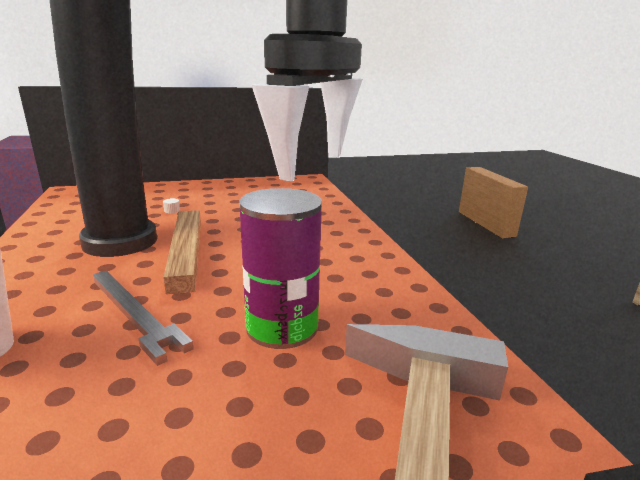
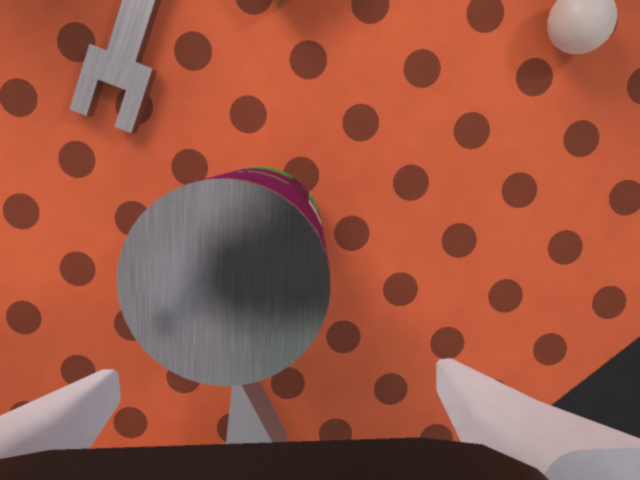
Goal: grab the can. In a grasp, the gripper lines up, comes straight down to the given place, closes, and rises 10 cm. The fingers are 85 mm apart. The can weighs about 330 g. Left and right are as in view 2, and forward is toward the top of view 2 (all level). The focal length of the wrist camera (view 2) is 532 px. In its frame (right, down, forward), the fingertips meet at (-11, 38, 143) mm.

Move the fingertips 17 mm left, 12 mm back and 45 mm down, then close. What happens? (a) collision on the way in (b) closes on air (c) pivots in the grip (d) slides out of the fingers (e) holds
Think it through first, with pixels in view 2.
Open fingertips: (118, 362) and (358, 355)
Their height above the table: 103 mm
Way in: clear.
The fingers overlap it by 19 mm from their tips.
They meet a corner or a slope.
That's too steep for friction to hold.
Answer: d
